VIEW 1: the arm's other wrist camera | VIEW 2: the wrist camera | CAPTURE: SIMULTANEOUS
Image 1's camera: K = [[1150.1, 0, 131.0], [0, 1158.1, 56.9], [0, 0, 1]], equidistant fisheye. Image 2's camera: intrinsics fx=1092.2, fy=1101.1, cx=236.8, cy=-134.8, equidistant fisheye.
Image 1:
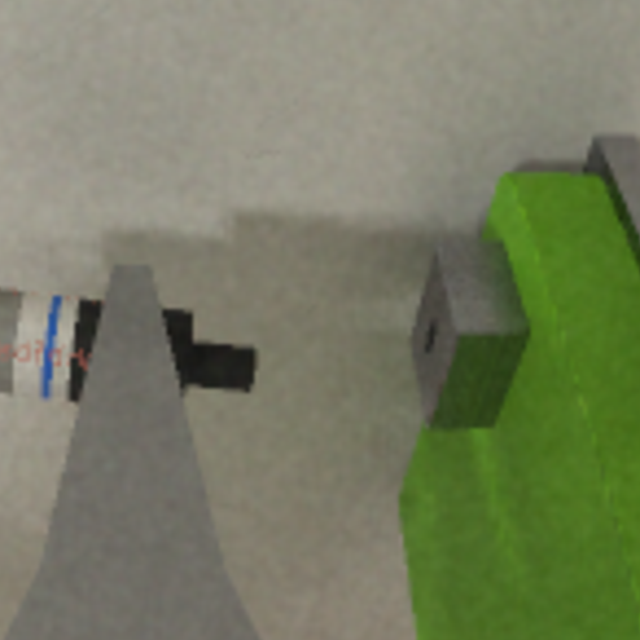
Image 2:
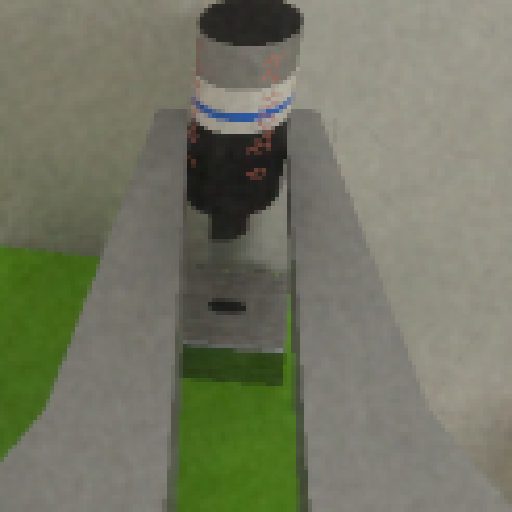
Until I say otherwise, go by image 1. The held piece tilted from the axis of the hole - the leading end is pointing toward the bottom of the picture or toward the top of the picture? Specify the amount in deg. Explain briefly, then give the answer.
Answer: Leading end at (254, 370)
20 mm back along its center line: (79, 350)
If it were straight, that would be at (78, 364)
The difference has a component of 13.9 px toward the top of the picture
At about 8.77 px/mm, that's 13.9 / 8.77 = 1.6 mm
Its tail end leans asin(1.6 / 20) = 5° that way, so its leading end points toward the bottom of the picture
So: 5 degrees down
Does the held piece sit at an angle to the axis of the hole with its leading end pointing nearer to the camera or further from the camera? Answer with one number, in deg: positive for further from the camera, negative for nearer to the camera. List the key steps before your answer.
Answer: If it were straight, the held piece would be seen about 84° from end-on
It's seen about 84° from end-on
Its tail end leans 84 - 84 = 0°
So: 0
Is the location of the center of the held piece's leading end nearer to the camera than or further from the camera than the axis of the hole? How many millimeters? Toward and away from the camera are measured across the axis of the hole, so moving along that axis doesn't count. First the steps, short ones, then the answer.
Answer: Image 1: leading end at (254, 370), hole at (431, 336)
Image 2: leading end at (228, 234), hole at (226, 306)
Let g be the gap along the axis, d the offset away from image 1's camera, and s the offset downward in image 1
s ≈ 4.0 mm
In image 1 it looks 20.0 mm out along the axis: 0.97 g + 0.26 d = 20.0
In image 2 it looks -0.1 mm across the axis (right is positive): -0.71 d - 0.71 s = -0.1
Solving: g = 21.7 mm, d = -3.9 mm
So: 3.9 mm nearer
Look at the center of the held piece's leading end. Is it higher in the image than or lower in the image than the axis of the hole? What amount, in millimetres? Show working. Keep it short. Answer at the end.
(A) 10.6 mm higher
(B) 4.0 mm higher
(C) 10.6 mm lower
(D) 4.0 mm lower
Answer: Leading end at (254, 370), hole at (431, 336)
Gap along the axis ≈ 21.7 mm
Pushed straight in, it lands at (439, 370)
Its miss has a component of 33.9 px toward the bottom of the picture
Scale that way ≈ 8.46 px/mm
Offset = 33.9 / 8.46 = 4.0 mm
So: D
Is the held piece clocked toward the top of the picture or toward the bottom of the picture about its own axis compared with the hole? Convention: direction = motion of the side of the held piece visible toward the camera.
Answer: Up
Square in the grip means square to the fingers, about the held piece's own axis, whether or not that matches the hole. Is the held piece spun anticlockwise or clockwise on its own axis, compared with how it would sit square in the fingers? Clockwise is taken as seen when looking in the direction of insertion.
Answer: Anticlockwise
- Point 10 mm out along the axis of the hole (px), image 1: (349, 336)
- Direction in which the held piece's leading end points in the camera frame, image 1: [0.99, 0.11, -0.03]
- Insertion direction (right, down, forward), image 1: [1.00, 0.03, -0.01]
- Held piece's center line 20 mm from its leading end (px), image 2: (241, 111)
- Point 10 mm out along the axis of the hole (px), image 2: (228, 261)
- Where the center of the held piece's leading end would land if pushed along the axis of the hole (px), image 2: (225, 336)
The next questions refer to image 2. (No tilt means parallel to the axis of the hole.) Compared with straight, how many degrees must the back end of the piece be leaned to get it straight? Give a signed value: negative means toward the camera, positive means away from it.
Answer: -3°
